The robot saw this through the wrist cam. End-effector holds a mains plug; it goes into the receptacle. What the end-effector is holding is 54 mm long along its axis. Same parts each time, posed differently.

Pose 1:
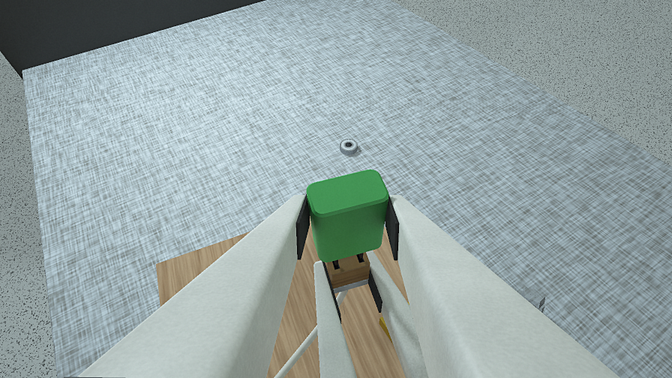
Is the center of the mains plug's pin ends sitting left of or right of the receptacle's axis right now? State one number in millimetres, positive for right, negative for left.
-0.1
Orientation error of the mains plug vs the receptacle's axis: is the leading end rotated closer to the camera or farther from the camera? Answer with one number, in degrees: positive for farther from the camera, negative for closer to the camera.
0
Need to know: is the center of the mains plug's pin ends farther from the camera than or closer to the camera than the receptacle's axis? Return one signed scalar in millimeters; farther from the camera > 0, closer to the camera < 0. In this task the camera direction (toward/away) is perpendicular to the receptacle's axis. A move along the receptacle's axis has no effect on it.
0.2

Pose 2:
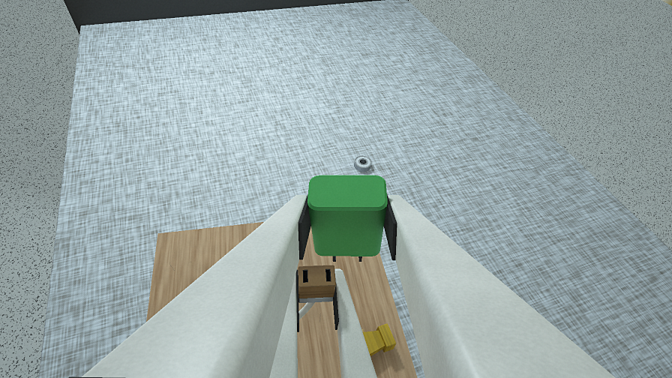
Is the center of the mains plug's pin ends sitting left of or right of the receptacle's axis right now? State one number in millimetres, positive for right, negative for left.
14.2
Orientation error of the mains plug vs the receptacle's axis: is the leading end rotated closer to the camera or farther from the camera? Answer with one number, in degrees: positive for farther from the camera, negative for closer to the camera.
1

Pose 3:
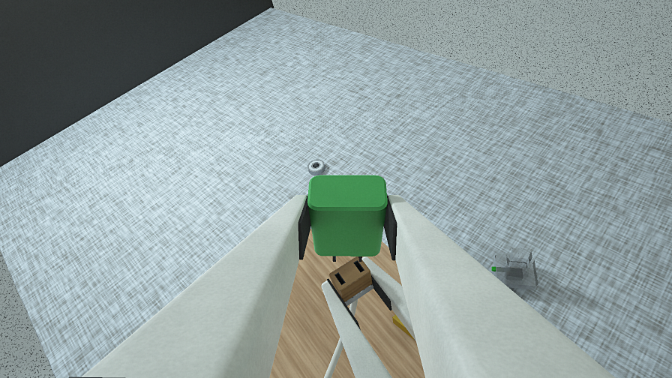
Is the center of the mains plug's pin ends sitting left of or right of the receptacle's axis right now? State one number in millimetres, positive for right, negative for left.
1.1
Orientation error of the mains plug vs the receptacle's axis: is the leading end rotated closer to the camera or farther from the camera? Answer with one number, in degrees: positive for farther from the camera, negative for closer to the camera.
3
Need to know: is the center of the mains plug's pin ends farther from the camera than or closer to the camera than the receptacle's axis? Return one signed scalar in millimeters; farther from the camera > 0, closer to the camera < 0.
-4.0

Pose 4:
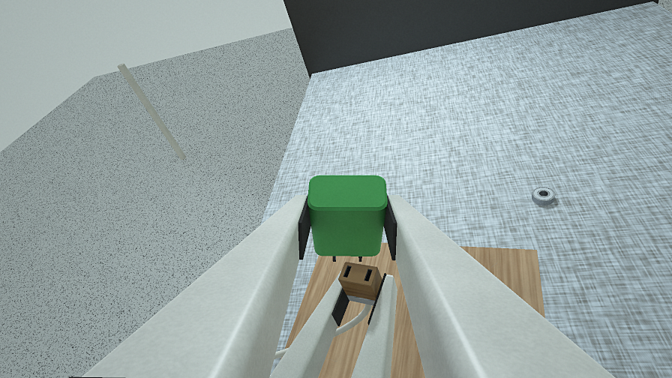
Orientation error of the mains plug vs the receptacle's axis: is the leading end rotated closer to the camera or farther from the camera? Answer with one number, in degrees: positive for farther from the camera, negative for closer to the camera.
13
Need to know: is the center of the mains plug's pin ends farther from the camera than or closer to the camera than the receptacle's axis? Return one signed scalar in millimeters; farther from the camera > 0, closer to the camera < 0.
-7.4

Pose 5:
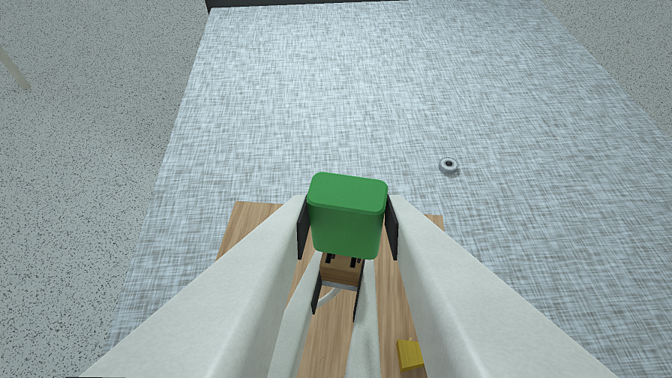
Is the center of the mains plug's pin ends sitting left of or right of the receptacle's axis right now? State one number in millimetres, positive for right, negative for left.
2.9
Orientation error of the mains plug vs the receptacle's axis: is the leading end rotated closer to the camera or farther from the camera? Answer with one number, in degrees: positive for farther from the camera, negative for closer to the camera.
1
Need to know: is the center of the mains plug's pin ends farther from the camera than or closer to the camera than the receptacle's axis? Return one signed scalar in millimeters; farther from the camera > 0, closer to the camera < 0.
-0.7

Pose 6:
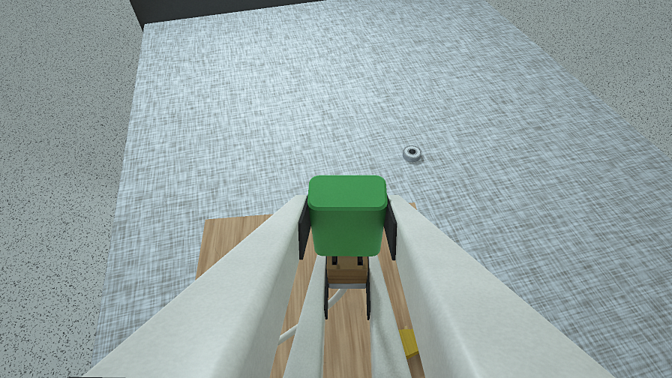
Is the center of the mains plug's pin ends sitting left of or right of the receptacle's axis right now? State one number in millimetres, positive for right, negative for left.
0.0
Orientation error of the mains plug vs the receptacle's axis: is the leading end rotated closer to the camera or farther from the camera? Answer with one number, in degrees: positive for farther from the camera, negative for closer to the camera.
0
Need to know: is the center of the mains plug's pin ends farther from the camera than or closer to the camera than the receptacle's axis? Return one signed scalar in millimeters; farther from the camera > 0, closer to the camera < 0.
0.0
